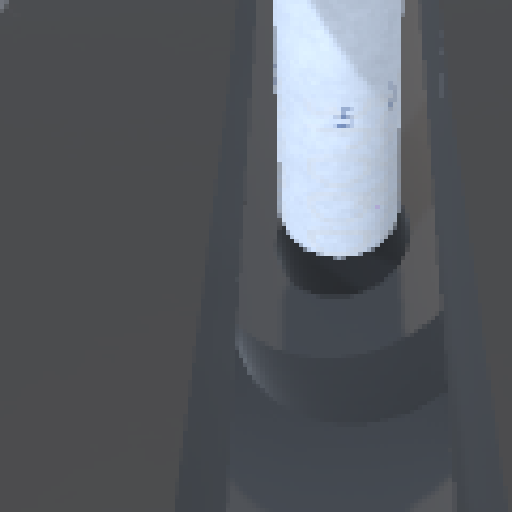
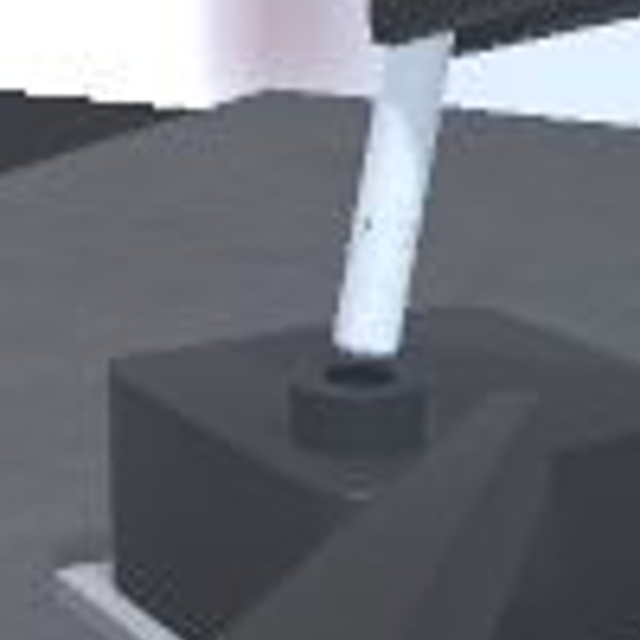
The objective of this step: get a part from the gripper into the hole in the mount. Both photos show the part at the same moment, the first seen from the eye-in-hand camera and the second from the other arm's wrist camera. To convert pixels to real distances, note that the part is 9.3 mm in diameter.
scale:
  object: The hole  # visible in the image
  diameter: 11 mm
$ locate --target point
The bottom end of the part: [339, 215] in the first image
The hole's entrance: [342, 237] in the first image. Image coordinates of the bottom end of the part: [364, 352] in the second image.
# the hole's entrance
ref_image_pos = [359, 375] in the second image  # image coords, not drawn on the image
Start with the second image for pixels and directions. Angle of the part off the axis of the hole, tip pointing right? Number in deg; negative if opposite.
-8.1
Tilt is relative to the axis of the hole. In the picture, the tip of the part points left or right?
left
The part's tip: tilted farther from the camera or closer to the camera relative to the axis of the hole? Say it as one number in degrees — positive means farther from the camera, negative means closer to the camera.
-7.6
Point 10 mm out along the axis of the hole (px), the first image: [317, 159]
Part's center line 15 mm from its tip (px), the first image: [338, 92]
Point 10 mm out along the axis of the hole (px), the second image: [360, 308]
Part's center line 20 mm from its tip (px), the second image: [388, 215]
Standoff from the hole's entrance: 3.6 mm
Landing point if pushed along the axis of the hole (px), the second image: [363, 375]
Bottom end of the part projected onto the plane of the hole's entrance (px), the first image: [347, 242]
